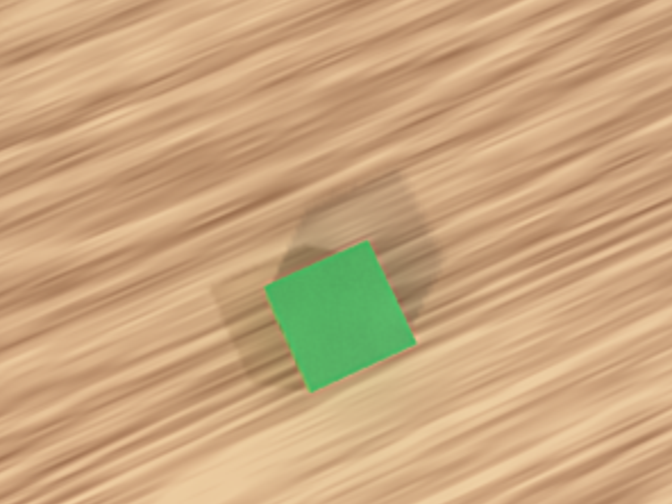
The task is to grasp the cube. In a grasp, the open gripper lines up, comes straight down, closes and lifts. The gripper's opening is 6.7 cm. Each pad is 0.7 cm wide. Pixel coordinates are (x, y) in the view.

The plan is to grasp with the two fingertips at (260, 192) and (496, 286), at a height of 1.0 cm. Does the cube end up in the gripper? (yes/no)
no
